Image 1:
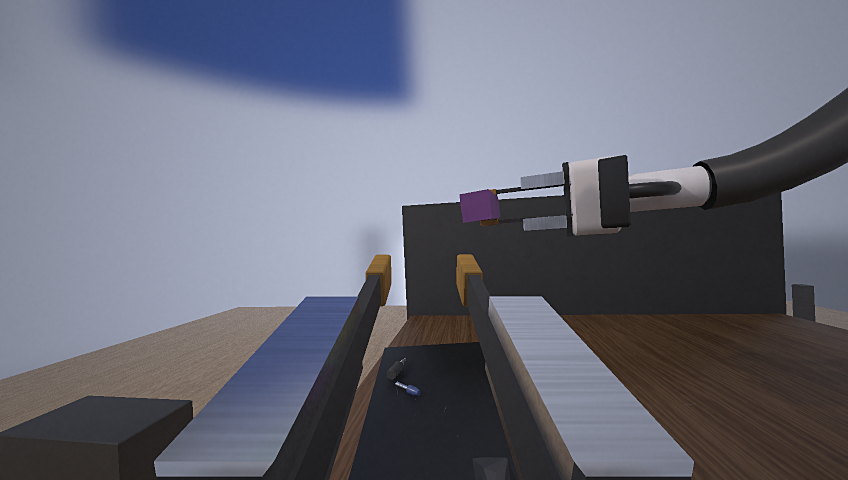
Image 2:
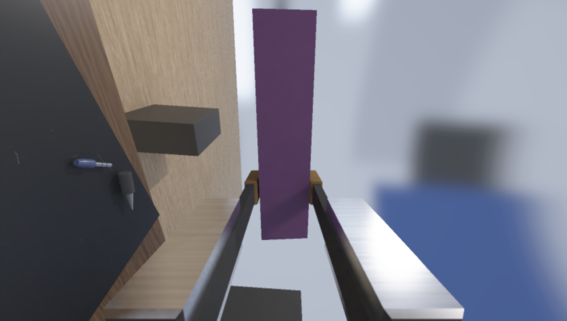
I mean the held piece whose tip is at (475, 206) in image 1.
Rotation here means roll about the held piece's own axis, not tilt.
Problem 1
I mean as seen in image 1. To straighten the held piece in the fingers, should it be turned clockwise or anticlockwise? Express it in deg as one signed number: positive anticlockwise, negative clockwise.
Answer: -3.4

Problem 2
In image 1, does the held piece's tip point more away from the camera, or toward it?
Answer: toward
